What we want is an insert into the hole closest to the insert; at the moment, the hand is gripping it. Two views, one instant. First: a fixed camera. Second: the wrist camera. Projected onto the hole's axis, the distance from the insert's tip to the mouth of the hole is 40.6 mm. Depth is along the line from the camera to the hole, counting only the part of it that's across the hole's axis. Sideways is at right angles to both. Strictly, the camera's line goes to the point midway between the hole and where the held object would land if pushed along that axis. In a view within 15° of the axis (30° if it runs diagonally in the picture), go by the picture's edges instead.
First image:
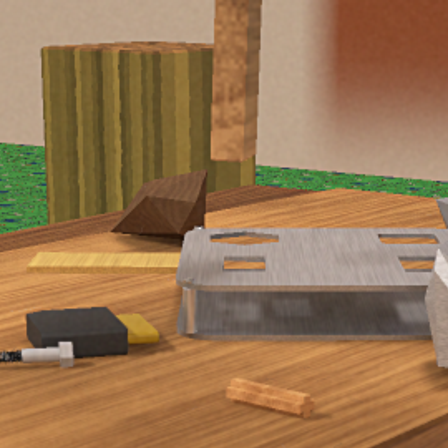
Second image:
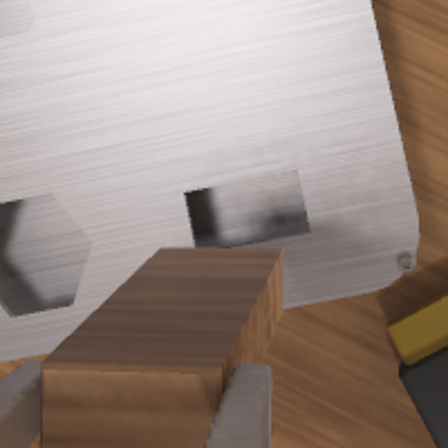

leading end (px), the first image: x=233, y=158
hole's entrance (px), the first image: x=244, y=263
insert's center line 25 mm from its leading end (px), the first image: x=235, y=91
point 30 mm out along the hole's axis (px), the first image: x=244, y=186
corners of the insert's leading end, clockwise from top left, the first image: x=212, y=160, x=226, y=154, x=253, y=156, x=241, y=162
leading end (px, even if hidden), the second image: x=222, y=277
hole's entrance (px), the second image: x=246, y=212
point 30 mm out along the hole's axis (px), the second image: x=228, y=244
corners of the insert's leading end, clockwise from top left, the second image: x=164, y=250, x=280, y=251, x=280, y=304, x=164, y=302
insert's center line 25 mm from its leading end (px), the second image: x=197, y=313
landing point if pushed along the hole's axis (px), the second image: x=248, y=227
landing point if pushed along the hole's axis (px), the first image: x=234, y=263
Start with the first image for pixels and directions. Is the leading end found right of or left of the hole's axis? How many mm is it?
4 mm left
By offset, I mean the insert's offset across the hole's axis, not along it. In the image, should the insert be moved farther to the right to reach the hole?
Yes
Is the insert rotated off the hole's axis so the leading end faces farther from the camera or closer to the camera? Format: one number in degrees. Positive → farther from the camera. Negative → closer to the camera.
-1
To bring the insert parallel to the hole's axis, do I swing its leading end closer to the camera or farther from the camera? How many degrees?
1° farther
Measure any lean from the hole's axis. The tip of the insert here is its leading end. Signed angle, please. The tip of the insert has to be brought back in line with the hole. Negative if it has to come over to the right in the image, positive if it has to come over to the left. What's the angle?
-2°
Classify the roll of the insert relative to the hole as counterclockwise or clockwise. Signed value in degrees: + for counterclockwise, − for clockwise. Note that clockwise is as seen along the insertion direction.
-11
